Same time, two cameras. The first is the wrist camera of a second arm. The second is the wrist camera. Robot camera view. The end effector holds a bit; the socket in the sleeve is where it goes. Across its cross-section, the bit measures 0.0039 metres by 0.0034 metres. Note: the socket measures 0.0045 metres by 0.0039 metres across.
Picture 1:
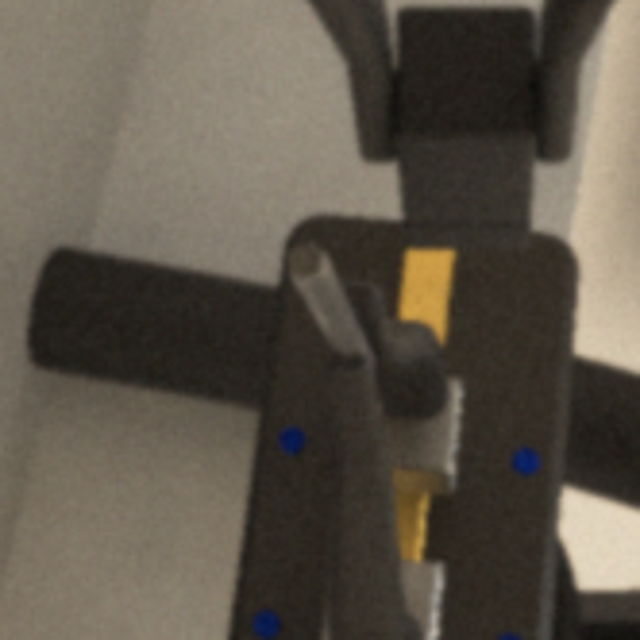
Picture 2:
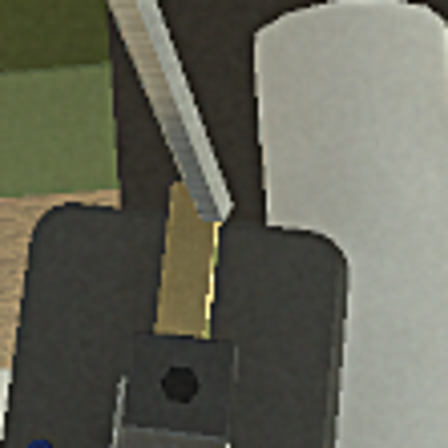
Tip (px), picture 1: (306, 262)
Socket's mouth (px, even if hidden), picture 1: (468, 191)
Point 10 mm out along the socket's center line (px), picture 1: (469, 233)
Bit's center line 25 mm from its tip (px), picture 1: (327, 302)
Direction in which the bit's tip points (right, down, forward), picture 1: [0.00, -0.20, -0.98]
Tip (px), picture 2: (214, 207)
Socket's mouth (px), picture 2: (180, 384)
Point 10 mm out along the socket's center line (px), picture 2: (184, 362)
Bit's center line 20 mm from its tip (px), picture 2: (186, 137)
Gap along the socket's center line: 14.4 mm
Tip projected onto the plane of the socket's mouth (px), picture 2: (206, 248)
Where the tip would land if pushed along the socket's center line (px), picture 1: (292, 204)
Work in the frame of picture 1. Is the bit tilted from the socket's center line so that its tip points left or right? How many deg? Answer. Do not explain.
1.5° left
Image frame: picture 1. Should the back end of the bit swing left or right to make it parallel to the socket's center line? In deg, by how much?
1.5° left
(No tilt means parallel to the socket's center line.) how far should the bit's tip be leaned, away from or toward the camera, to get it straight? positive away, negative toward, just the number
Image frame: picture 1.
+10.9°
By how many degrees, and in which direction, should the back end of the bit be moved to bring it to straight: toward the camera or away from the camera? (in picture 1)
10.9°, toward the camera
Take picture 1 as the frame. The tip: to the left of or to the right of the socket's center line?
Left
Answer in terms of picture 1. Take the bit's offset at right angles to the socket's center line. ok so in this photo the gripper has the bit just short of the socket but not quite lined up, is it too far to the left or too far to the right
too far to the left
